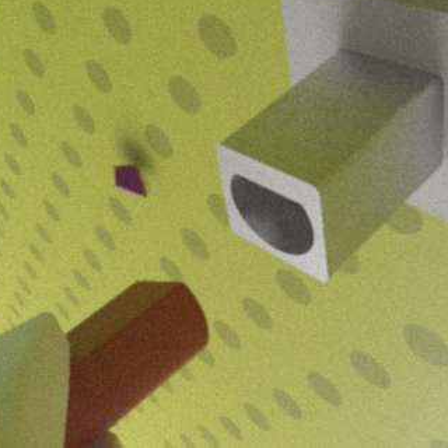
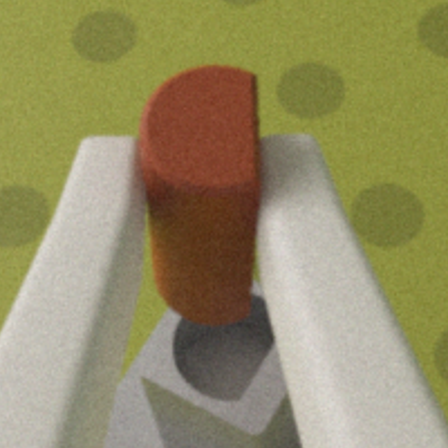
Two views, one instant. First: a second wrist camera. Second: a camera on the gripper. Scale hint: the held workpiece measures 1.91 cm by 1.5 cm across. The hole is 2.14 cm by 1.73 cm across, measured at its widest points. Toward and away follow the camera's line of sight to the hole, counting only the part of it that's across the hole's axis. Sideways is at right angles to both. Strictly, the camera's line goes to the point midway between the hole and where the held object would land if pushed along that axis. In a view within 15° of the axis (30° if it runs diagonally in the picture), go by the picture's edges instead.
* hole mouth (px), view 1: (270, 212)
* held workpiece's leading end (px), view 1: (174, 303)
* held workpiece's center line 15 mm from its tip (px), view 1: (116, 349)
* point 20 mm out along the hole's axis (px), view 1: (205, 269)
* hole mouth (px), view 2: (231, 344)
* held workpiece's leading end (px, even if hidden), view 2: (213, 270)
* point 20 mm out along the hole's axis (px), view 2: (224, 296)
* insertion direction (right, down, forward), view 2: [0.08, 0.46, 0.88]
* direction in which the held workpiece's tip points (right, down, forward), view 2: [0.00, 0.42, 0.91]
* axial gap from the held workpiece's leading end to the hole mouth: 29 mm
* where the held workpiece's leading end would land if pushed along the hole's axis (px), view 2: (225, 344)
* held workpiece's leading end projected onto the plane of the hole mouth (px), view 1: (272, 216)
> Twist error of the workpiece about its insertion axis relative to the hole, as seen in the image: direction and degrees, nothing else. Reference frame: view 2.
counterclockwise 31°
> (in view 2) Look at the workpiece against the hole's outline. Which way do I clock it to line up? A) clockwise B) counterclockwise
A
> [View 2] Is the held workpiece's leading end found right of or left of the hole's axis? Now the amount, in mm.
1 mm left
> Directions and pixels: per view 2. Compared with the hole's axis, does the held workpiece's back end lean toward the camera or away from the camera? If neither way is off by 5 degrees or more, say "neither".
neither
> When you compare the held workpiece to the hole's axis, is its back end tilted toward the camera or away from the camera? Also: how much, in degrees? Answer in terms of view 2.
3 degrees toward
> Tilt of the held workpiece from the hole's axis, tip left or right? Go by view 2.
left
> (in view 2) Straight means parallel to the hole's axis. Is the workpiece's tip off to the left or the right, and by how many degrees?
The left, 4°
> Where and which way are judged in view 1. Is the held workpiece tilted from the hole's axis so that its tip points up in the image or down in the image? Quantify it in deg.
3 degrees down
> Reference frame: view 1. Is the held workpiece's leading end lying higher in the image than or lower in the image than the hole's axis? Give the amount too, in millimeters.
1 mm lower
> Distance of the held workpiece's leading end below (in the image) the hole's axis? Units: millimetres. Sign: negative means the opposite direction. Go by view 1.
+1
